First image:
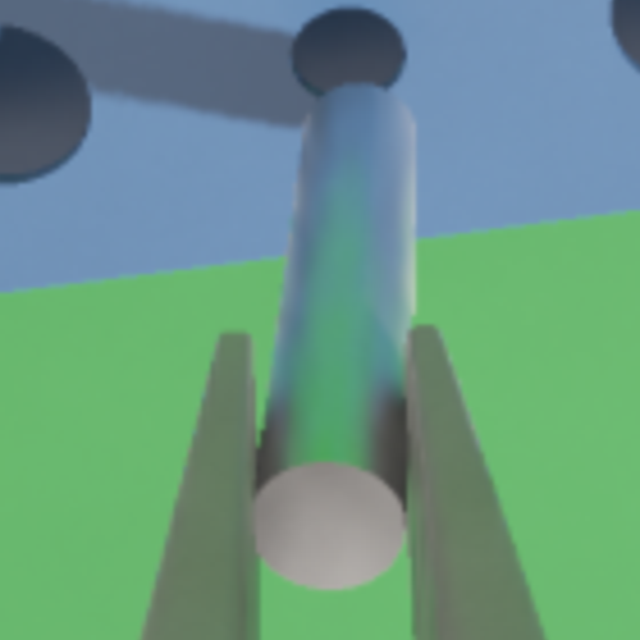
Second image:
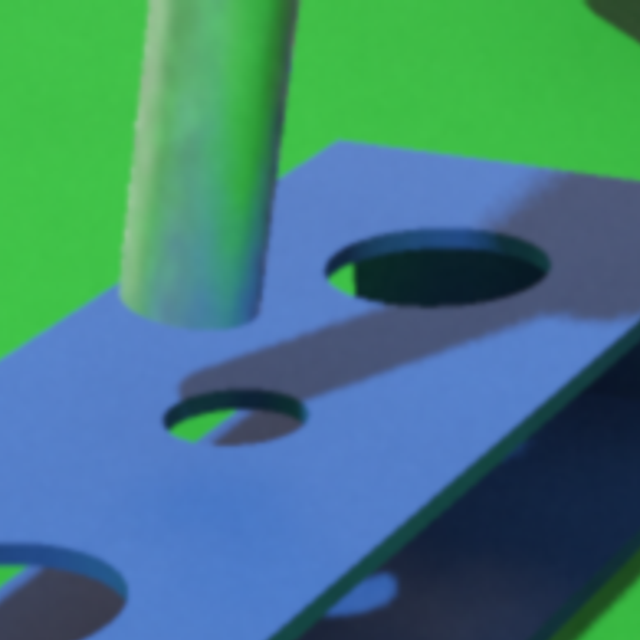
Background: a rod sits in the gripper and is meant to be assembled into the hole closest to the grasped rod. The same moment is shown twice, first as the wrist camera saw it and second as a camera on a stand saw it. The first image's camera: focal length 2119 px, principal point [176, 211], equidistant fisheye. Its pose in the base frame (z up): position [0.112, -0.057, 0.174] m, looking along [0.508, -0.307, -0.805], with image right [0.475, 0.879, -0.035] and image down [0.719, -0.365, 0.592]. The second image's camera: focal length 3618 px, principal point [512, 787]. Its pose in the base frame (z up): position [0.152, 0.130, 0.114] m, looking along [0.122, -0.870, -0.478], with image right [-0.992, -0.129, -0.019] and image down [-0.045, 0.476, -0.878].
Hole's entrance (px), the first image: [348, 56]
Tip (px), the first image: [359, 135]
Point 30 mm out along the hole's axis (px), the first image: [360, 268]
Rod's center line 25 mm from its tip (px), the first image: [348, 279]
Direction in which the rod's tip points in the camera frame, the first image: [0.11, -0.46, 0.88]
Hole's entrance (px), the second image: [235, 416]
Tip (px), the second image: [190, 300]
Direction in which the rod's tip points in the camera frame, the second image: [-0.15, 0.85, 0.50]
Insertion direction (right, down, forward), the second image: [0.02, 0.88, 0.48]
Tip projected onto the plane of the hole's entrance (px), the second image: [197, 412]
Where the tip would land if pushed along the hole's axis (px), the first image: [356, 83]

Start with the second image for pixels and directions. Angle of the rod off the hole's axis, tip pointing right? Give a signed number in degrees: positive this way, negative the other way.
-10

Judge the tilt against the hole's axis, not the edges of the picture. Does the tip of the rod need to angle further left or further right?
Further right

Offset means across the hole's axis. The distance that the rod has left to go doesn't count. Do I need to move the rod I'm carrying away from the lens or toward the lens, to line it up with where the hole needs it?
I need to move it toward the lens.

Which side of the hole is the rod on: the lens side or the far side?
the far side

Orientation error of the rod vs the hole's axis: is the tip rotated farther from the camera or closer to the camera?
Farther

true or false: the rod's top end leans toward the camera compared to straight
true

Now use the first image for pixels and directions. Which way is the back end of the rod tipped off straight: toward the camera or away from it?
The back end is tipped toward the camera.

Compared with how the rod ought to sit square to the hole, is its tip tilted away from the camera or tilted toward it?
Away from the camera

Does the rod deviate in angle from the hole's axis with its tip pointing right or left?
Right

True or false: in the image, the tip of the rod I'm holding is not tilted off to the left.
True
